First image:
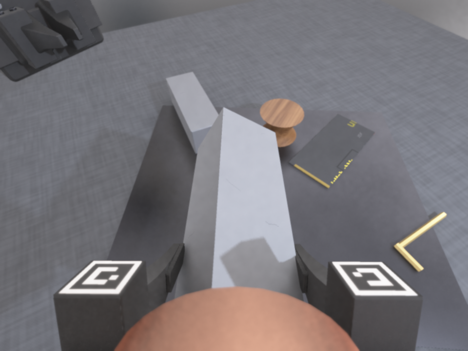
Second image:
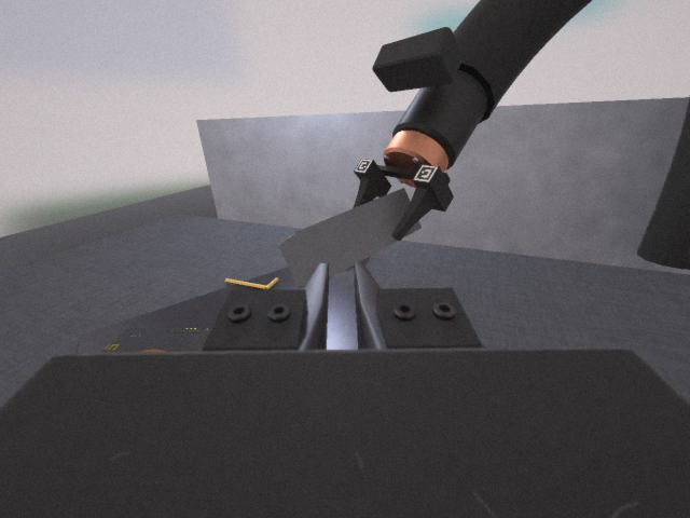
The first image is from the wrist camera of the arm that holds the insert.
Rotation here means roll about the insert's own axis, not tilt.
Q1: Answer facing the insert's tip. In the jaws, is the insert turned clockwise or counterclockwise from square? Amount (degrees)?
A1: 30.1° counterclockwise

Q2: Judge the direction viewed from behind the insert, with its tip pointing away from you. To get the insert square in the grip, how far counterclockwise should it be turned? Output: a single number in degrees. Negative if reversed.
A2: +30.1

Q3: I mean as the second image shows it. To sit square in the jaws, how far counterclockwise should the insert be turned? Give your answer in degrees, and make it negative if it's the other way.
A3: -30.1

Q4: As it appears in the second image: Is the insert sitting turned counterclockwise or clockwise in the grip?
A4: Counterclockwise
